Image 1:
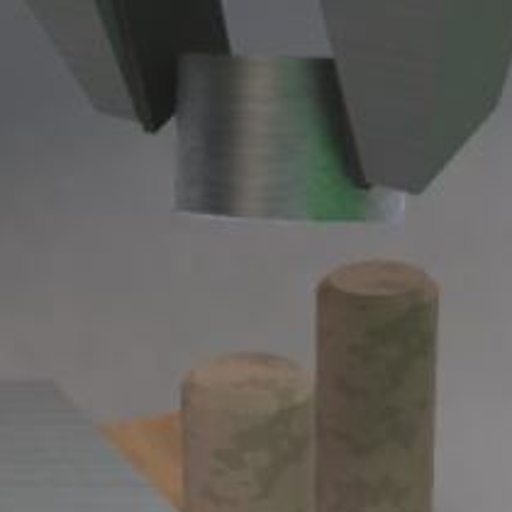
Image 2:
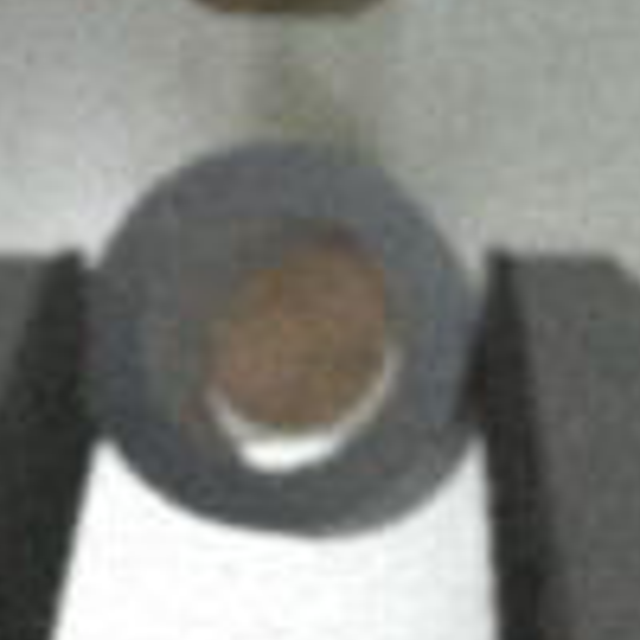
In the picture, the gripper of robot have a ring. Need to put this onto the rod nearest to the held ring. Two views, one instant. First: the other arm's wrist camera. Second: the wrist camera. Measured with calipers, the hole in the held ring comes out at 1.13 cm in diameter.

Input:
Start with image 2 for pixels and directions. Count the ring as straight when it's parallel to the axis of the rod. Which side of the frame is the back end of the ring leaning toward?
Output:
Left

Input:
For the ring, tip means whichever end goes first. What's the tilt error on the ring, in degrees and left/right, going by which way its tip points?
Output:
5° right

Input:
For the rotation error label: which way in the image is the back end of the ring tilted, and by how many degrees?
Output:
Left, 5°

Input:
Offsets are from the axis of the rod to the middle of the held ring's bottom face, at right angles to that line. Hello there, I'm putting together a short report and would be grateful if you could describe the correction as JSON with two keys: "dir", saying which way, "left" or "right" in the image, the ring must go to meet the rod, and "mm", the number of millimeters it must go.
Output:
{"dir": "left", "mm": 3}

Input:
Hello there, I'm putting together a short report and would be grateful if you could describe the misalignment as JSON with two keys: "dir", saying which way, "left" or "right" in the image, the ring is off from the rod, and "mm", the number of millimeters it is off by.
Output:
{"dir": "right", "mm": 3}

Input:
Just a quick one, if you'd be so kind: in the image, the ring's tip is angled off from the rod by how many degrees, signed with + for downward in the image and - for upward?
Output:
+15°

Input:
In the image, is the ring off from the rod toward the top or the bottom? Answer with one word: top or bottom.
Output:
top

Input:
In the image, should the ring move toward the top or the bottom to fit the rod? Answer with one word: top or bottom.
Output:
bottom
